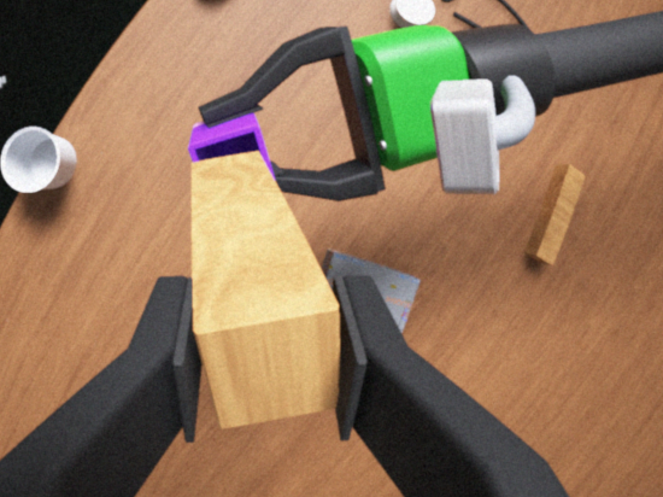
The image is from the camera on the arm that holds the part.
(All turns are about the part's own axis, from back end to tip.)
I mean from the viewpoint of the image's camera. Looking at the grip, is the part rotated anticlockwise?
yes

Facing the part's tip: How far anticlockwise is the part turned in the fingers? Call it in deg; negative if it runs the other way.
-8

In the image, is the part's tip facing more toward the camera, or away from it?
away
